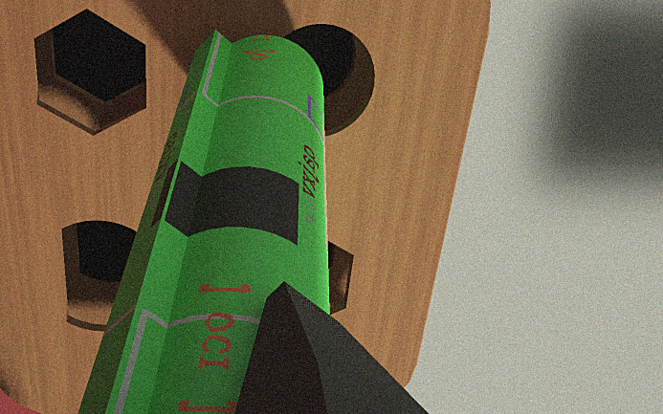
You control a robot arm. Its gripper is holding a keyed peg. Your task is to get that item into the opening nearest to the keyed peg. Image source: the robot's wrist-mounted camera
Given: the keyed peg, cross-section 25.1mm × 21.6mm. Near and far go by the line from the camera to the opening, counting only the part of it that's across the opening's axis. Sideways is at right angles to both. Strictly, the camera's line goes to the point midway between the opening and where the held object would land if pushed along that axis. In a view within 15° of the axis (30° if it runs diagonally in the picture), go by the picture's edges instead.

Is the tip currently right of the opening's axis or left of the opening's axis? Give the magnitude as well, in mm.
10 mm left
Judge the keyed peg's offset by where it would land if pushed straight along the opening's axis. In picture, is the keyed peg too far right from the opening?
No
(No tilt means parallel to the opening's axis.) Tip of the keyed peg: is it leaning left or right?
Right.
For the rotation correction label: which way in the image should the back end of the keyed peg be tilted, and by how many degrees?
Right, 10°
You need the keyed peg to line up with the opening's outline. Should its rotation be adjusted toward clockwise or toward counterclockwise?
It should be adjusted toward counterclockwise.
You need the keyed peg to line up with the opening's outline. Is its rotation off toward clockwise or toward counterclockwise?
It's off toward clockwise.
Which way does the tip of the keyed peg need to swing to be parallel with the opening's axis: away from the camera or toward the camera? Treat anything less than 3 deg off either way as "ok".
Away
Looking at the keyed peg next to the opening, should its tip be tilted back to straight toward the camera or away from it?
Its tip should be tilted back away from the camera.
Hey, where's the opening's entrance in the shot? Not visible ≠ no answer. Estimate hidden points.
(317, 83)
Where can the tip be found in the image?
(264, 91)
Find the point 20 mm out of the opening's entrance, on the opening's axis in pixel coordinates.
(335, 117)
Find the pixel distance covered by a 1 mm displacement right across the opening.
5.4
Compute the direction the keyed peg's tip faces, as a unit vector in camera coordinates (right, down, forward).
[0.08, -0.61, 0.78]
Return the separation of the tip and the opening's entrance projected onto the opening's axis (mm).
4
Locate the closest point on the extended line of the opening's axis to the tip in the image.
(321, 89)
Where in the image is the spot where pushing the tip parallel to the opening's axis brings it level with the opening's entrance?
(262, 84)
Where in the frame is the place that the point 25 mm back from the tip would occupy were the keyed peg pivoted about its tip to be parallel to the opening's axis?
(278, 140)
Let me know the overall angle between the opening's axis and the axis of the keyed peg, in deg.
12
